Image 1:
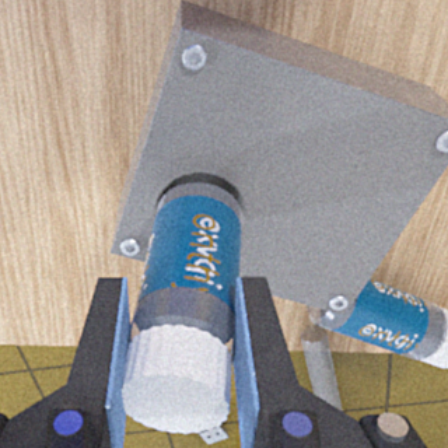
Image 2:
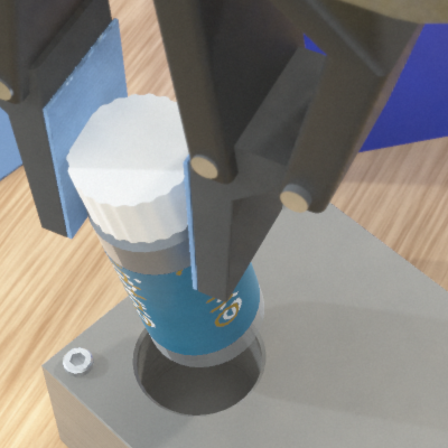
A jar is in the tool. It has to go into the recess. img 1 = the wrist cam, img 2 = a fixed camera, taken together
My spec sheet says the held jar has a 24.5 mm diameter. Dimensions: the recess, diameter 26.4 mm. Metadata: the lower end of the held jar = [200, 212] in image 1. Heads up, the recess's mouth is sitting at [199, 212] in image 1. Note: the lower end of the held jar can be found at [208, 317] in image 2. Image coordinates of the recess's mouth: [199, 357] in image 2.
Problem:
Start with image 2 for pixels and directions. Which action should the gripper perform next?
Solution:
Swing the jar's tail end 10 degrees right and 4 degrees to the far side, pivoting on its leading end. Move the jar 2.4 mm left and 4.5 mm to the near side. Then push it straight in.
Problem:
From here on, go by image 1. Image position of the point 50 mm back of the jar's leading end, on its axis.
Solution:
[179, 356]
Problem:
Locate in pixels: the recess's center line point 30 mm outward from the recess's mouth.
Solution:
[203, 273]
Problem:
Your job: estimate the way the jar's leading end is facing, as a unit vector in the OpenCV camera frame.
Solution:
[0.13, -0.70, 0.71]
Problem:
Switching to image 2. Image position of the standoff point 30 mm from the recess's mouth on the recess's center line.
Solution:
[193, 277]
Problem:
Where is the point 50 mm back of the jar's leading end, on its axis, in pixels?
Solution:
[150, 187]
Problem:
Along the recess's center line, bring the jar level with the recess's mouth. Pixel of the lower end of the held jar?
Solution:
[209, 338]
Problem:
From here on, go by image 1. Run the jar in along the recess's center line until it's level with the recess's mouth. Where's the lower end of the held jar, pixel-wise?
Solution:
[199, 198]
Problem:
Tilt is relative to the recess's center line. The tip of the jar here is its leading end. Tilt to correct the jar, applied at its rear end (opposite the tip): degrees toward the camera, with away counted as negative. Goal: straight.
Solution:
8°
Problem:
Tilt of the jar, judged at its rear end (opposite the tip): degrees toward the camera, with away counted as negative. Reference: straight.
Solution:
-8°
